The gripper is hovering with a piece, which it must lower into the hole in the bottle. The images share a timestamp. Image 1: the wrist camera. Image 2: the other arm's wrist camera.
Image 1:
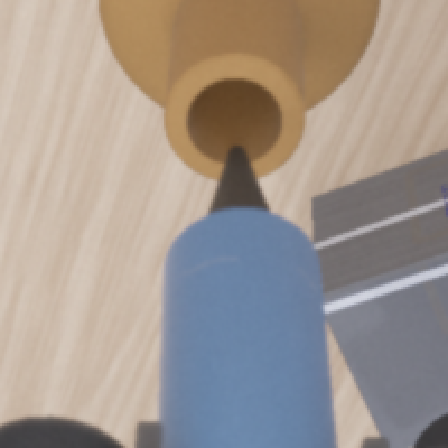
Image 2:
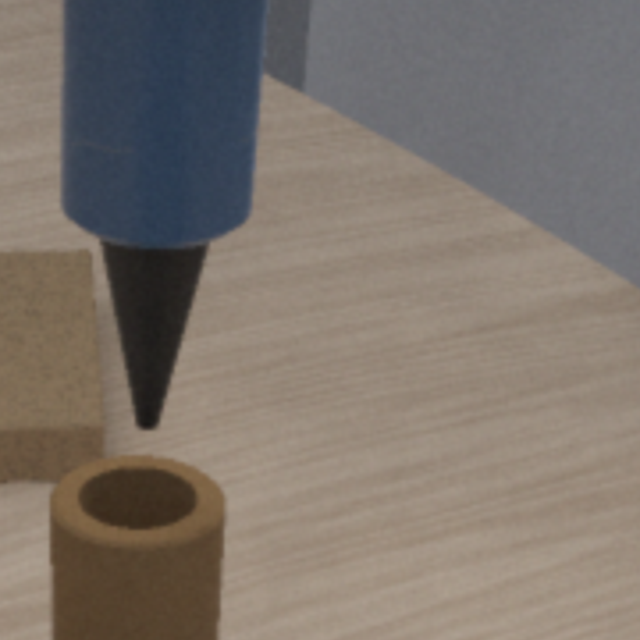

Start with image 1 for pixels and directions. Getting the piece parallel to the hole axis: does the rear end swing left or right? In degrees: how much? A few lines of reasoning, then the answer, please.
Tip at (237, 153)
30 mm back along its center line: (243, 336)
If it were straight, that would be at (231, 330)
The difference has a component of 11.6 px right
At about 11.31 px/mm, that's 11.6 / 11.31 = 1.0 mm
Its rear end leans asin(1.0 / 30) = 2° that way, so its tip points left
=> left, 2°
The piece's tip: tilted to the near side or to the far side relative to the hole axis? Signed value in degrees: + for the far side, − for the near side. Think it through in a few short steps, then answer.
Tip at (237, 153)
30 mm back along its center line: (243, 336)
If it were straight, that would be at (231, 330)
The difference has a component of 5.4 px to the far side
At about 9.05 px/mm, that's 5.4 / 9.05 = 0.6 mm
Its rear end leans asin(0.6 / 30) = 1° that way, so its tip points to the near side
=> -1
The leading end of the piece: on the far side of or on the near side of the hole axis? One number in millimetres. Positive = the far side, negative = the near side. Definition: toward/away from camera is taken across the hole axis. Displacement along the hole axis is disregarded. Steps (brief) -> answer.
Image 1: tip at (237, 153), hole at (234, 122)
Image 2: tip at (147, 424), hole at (137, 497)
Let g be the gap along the axis, d the offset away from image 1's camera, and s the offset to the right in image 1
s ≈ 0.4 mm
In image 1 it looks 3.1 mm out along the axis: 0.49 g + 0.87 d = 3.1
In image 2 it looks 6.2 mm out along the axis: 0.85 g - 0.4 d - 0.36 s = 6.2
Solving: g = 7.2 mm, d = -0.5 mm
=> -0.5
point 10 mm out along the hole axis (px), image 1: (232, 172)
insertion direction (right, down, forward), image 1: [0.06, -0.70, 0.71]
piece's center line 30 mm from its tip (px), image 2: (160, 98)
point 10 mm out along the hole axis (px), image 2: (139, 398)
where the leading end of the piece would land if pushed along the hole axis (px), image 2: (145, 496)
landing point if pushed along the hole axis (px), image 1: (238, 117)
